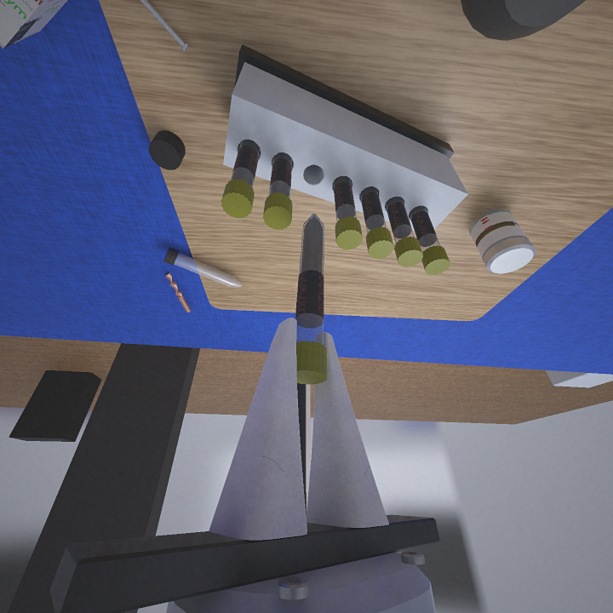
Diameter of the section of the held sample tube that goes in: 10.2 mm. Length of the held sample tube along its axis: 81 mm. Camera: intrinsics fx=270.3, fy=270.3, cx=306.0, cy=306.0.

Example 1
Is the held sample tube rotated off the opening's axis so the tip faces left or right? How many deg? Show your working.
Tip at [314, 215]
50 mm back along its center line: [310, 299]
If it were straight, that would be at [316, 299]
The difference has a component of 5.8 px left
At about 2.63 px/mm, that's 5.8 / 2.63 = 2.2 mm
Its rear end leans asin(2.2 / 50) = 3° that way, so its tip points right
Final answer: 3° right
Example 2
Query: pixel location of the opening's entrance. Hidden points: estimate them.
[313, 175]
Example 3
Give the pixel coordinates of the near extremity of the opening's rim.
[313, 165]
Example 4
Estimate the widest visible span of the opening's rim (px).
21
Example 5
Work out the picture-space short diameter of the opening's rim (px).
20
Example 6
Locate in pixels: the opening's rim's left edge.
[303, 175]
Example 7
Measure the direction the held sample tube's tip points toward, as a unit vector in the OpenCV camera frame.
[0.04, -0.82, 0.57]
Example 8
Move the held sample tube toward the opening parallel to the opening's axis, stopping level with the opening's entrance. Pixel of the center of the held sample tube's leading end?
[313, 175]
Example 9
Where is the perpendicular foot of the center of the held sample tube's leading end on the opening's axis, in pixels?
[314, 215]
